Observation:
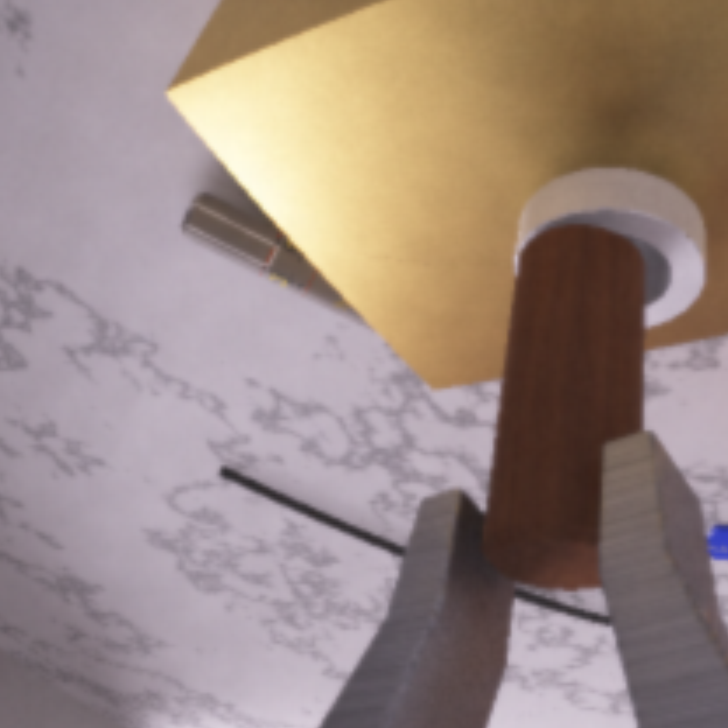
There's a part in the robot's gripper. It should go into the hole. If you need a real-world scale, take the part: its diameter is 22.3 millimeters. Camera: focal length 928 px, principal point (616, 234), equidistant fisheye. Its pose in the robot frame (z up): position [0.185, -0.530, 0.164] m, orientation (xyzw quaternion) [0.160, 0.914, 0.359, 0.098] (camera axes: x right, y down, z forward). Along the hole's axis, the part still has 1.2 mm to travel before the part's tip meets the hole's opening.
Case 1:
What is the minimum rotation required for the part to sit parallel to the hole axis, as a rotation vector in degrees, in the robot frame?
[0, 0, 0]

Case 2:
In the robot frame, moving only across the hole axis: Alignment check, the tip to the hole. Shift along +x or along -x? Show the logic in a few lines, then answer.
Move right ≈ 5.0 mm, along [-0.91, 0.42, -0.03]
Move farther from the camera ≈ 4.9 mm, along [0.42, 0.90, -0.07]
x: 5.0 × -0.91 + 4.9 × 0.42 = -2.5 mm
Answer: -x

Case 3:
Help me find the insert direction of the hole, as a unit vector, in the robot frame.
[0.00, -0.08, -1.00]

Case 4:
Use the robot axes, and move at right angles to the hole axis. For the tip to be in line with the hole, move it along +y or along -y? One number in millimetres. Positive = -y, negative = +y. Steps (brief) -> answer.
Move right ≈ 5.0 mm, along [-0.91, 0.42, -0.03]
Move farther from the camera ≈ 4.9 mm, along [0.42, 0.90, -0.07]
y: 5.0 × 0.42 + 4.9 × 0.9 = 6.5 mm
Answer: -6.5

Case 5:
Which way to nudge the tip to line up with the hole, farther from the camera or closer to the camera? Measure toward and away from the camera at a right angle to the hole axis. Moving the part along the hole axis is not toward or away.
farther

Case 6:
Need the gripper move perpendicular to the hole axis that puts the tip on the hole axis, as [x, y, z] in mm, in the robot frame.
[-2.5, 6.6, -0.5]
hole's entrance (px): (609, 275)
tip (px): (582, 261)
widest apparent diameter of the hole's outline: 125 px
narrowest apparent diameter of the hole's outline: 80 px
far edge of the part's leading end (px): (580, 295)
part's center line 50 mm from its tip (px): (562, 525)
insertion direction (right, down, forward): [0.04, -0.74, 0.67]
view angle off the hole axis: 50°
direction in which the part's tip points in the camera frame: [0.03, -0.73, 0.68]
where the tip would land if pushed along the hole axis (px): (582, 255)
